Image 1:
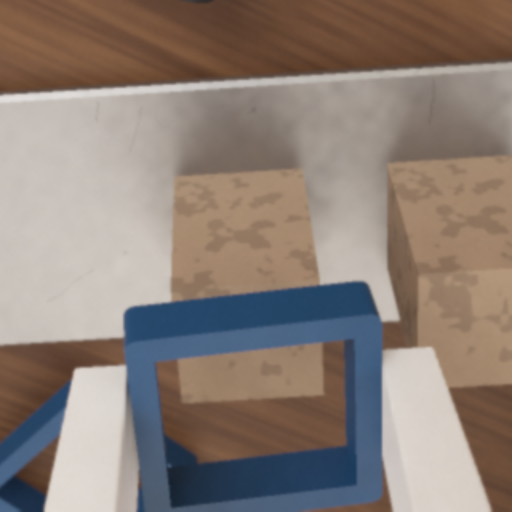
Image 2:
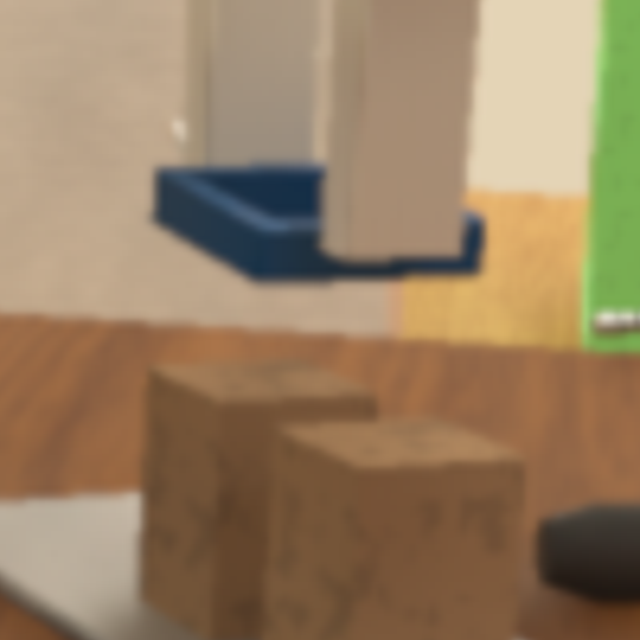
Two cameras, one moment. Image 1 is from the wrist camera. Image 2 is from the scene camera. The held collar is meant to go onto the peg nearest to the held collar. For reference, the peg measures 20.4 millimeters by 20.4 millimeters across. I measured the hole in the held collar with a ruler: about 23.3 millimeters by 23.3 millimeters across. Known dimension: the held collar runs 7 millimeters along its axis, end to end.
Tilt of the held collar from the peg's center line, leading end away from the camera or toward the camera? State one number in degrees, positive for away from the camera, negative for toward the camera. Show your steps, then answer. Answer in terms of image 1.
If it were straight, the held collar would be seen about 42° from end-on
It's seen about 43° from end-on
Its back end leans 43 - 42 = 1° away from the camera, so its leading end points toward the camera
Answer: -1
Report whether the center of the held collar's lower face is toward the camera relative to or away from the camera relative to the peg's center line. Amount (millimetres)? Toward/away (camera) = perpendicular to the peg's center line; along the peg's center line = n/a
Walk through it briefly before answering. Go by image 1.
Image 1: leading end at (252, 387), peg at (249, 343)
Image 2: leading end at (314, 249), peg at (260, 379)
Let g be the gap along the axis, d the offset away from image 1's camera, and s the offset to the right in image 1
s ≈ 0.1 mm
In image 1 it looks 5.3 mm out along the axis: 0.65 g + 0.76 d = 5.3
In image 2 it looks 15.6 mm out along the axis: 0.98 g - 0.09 d - 0.18 s = 15.6
Solving: g = 15.4 mm, d = -6.2 mm
Answer: toward, 6.2 mm
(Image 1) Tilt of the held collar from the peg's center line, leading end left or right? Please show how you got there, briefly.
Leading end at (252, 387)
10 mm back along its center line: (263, 446)
If it were straight, that would be at (256, 447)
The difference has a component of 7.0 px right
At about 8.53 px/mm, that's 7.0 / 8.53 = 0.8 mm
Its back end leans asin(0.8 / 10) = 5° that way, so its leading end points left
Answer: left
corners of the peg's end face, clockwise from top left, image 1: (170, 289), (320, 280), (323, 395), (182, 403)
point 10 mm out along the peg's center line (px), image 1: (252, 394)
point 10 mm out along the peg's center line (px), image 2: (264, 296)
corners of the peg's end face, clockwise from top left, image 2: (146, 366), (298, 358), (378, 393), (221, 401)
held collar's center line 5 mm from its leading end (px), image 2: (317, 208)
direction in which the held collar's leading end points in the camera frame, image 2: [-0.07, 0.97, 0.23]
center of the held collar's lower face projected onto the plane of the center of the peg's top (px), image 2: (307, 377)
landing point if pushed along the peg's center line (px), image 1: (247, 308)
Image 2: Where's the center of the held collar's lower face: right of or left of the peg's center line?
right
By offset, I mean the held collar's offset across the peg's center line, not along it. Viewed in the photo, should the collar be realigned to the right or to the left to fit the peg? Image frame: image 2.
Left
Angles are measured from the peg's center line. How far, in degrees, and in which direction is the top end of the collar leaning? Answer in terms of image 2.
2° to the right
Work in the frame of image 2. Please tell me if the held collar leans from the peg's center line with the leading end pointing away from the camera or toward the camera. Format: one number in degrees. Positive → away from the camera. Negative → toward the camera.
+4
